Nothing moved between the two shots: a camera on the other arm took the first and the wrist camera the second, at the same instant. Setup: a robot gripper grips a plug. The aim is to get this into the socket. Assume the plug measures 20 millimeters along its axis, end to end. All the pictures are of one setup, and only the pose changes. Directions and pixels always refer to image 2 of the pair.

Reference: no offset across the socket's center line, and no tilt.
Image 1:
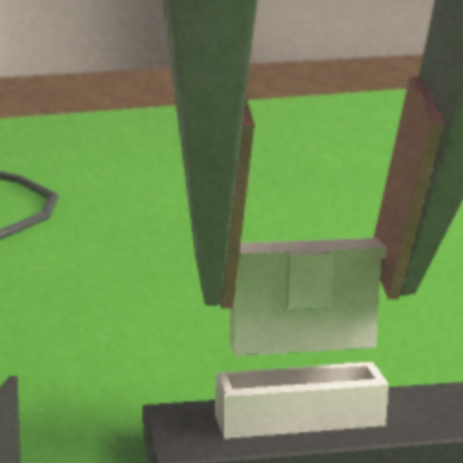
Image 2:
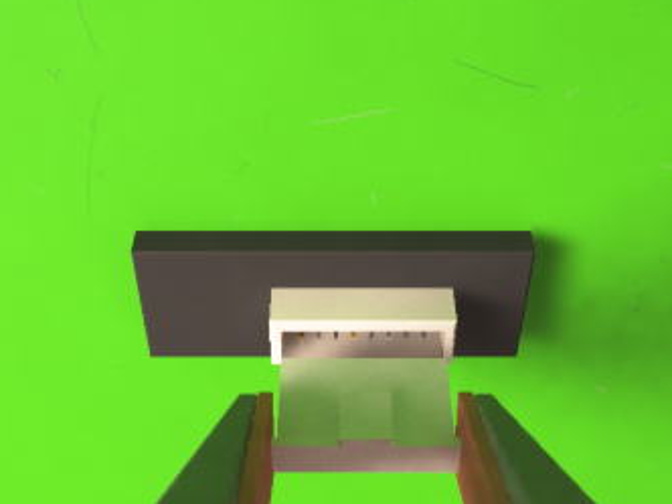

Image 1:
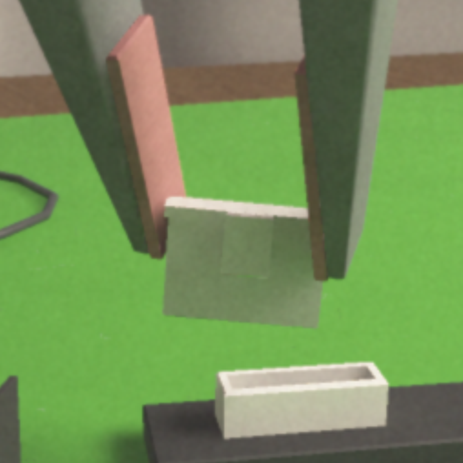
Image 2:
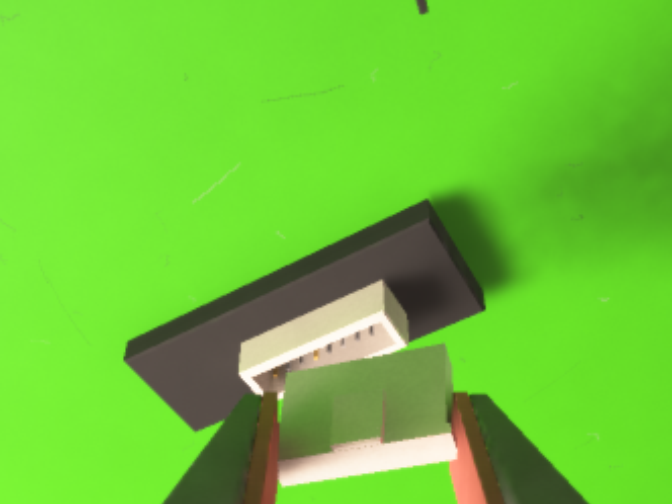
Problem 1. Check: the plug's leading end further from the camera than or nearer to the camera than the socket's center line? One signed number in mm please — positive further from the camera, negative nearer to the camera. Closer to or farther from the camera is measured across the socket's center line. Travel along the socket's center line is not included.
-13.0

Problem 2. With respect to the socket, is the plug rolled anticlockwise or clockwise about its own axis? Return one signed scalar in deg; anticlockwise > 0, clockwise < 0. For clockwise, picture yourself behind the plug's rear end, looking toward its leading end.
-12

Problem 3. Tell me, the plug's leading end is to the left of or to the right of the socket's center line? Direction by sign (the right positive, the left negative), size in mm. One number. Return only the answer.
+8.1

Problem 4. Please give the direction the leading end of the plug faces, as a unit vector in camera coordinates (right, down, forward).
[0.06, -0.73, 0.68]
